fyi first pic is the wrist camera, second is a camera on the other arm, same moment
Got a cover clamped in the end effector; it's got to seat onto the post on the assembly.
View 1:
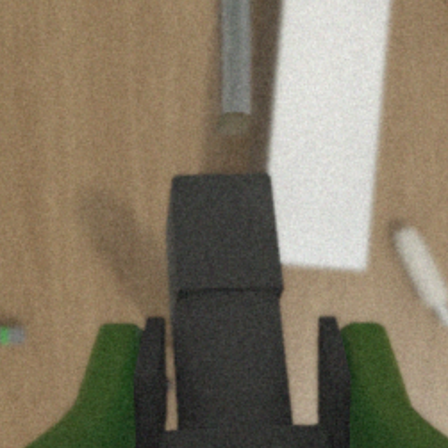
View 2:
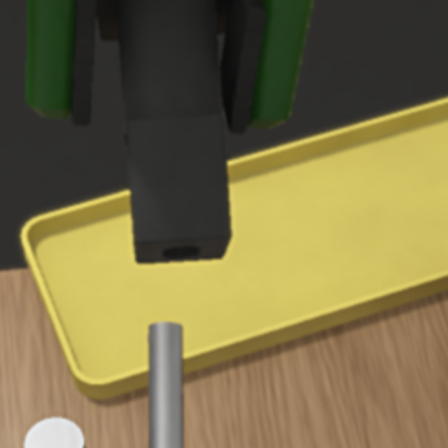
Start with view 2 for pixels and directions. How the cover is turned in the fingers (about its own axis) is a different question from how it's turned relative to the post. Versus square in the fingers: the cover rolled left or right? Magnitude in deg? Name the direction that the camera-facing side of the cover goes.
Left, 7 degrees
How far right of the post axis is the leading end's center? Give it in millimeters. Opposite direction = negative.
+1.9
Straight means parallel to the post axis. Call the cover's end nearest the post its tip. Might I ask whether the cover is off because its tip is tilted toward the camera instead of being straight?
No
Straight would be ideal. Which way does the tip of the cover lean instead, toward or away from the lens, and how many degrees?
Away from the lens, 11°
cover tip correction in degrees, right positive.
-3
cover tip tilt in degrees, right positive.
3
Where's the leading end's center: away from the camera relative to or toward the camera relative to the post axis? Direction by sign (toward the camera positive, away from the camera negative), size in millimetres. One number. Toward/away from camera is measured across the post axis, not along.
-0.4
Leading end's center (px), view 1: (215, 202)
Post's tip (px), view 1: (233, 123)
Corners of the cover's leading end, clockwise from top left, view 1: (171, 172), (272, 171), (255, 228), (164, 230)
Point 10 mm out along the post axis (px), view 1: (233, 208)
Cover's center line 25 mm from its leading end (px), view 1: (234, 429)
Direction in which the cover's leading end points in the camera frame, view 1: [-0.07, -0.87, 0.50]
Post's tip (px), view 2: (165, 331)
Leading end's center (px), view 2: (181, 252)
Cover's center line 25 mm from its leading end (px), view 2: (166, 28)
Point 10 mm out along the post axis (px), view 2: (164, 244)
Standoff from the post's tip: 9.2 mm
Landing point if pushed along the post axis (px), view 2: (182, 332)
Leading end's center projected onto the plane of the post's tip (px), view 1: (216, 123)
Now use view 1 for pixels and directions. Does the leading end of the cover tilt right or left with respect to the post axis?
Left
